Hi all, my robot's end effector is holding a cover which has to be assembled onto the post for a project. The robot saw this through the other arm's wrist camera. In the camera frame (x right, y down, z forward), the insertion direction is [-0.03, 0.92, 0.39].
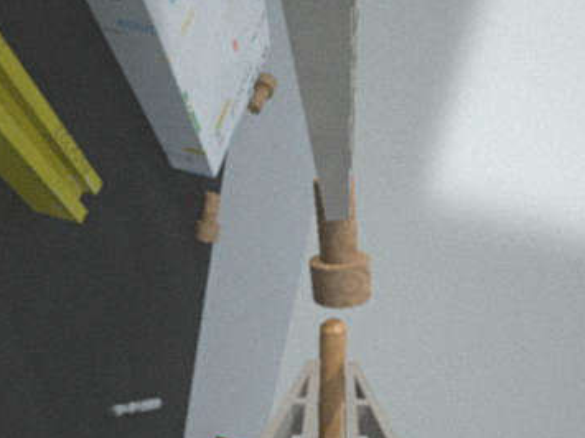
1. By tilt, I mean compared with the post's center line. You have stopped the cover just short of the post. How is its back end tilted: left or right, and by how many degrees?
Left, 6°
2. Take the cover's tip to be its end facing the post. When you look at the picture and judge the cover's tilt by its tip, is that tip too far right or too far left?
The tip is too far right.
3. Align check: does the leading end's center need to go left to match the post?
yes
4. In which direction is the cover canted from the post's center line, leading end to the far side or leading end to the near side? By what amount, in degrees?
far side, 1°
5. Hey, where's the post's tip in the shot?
(333, 320)
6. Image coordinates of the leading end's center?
(342, 296)
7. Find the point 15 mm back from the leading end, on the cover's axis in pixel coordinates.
(338, 247)
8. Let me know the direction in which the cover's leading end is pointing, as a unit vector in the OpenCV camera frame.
[0.07, 0.91, 0.41]
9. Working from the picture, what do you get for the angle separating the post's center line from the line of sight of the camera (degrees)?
66°
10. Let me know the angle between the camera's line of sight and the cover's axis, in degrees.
67°
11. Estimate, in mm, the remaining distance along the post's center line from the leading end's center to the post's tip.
7.4 mm
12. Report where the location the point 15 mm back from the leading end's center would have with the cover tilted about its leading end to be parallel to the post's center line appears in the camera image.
(343, 247)
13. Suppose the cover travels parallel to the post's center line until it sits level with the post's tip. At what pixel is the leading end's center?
(341, 320)
